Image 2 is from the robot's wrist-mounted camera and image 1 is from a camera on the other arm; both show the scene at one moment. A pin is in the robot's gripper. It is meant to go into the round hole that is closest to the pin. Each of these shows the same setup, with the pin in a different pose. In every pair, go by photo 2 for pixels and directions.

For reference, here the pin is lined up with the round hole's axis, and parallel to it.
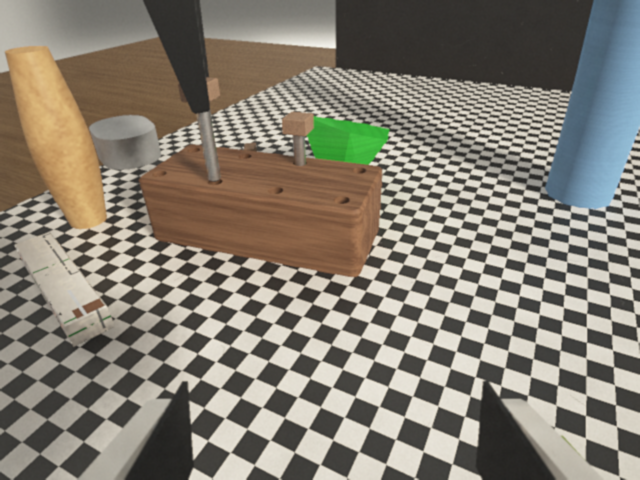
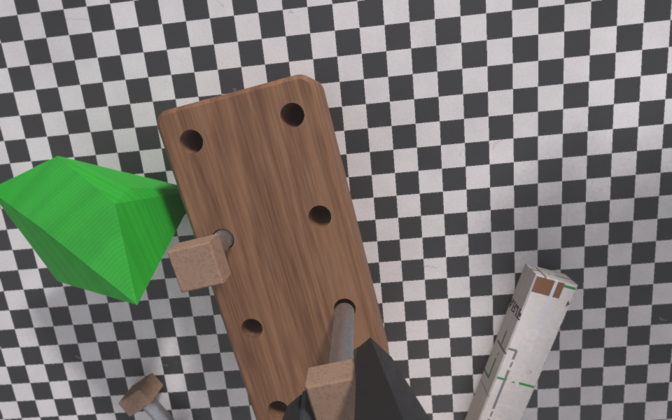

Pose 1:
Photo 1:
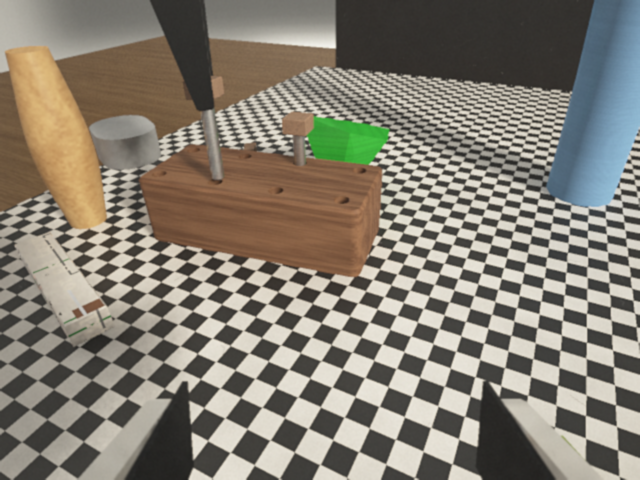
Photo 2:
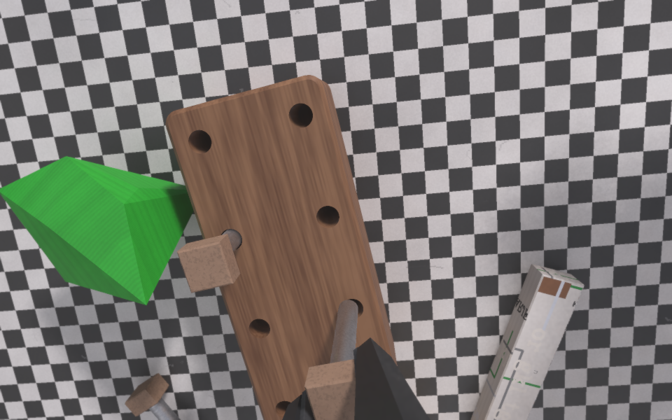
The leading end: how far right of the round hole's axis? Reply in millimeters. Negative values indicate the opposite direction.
-1.4

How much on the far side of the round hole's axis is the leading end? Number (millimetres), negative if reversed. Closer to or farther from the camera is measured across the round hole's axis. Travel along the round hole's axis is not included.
-1.4

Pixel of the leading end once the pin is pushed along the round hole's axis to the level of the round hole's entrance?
(348, 305)

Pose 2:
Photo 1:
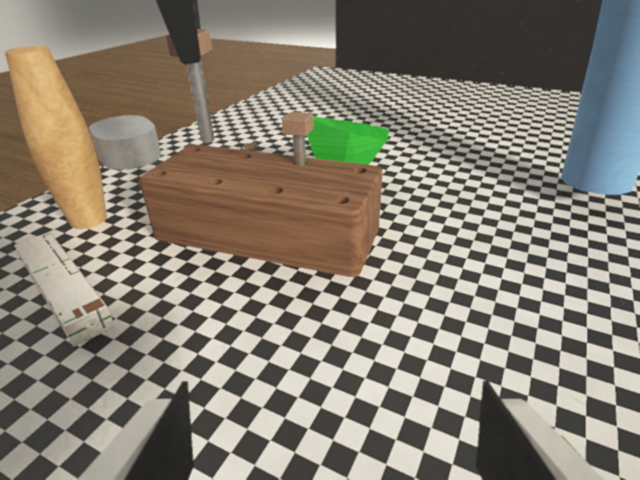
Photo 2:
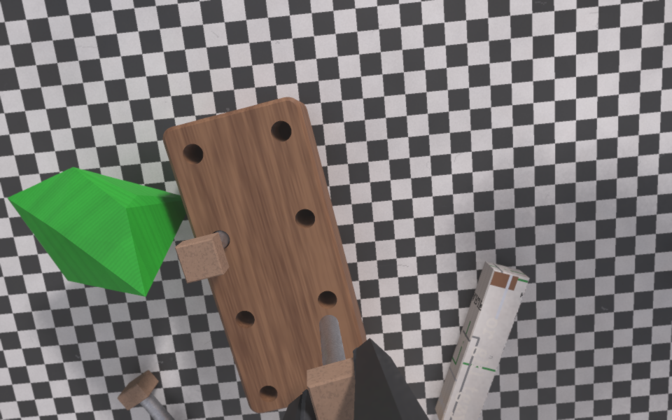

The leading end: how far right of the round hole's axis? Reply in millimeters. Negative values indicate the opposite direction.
+0.9

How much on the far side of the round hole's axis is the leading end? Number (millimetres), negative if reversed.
-1.0

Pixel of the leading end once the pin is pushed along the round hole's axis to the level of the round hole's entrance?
(329, 297)

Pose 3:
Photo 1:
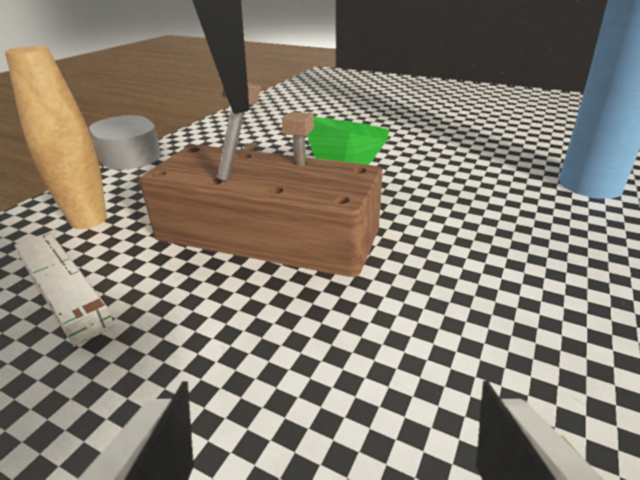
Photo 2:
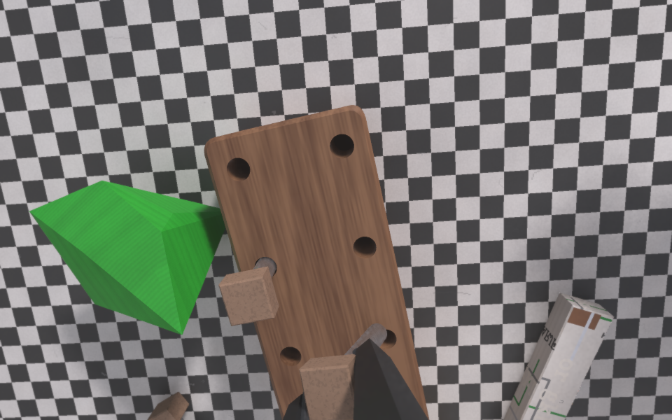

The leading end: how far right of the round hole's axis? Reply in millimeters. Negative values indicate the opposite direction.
-2.3

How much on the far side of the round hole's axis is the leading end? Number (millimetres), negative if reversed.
-3.6

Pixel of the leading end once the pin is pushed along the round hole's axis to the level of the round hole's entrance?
(378, 330)

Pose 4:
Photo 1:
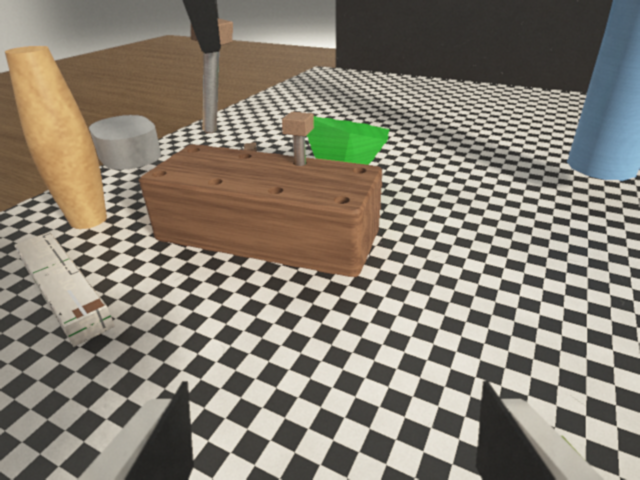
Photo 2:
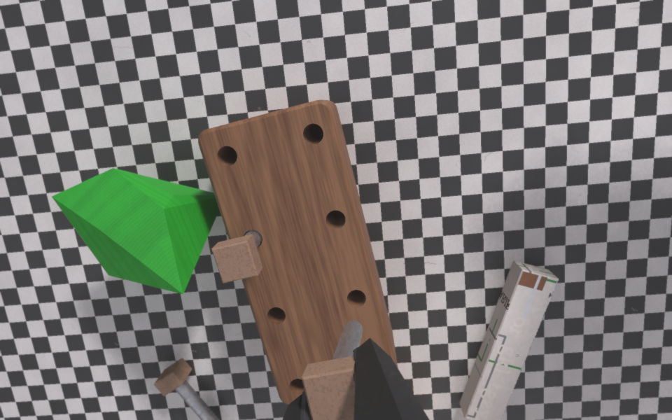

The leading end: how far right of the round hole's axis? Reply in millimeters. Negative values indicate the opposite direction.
-1.0

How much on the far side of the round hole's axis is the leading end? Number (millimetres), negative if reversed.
-1.1

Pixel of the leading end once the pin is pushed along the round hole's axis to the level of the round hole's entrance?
(354, 296)
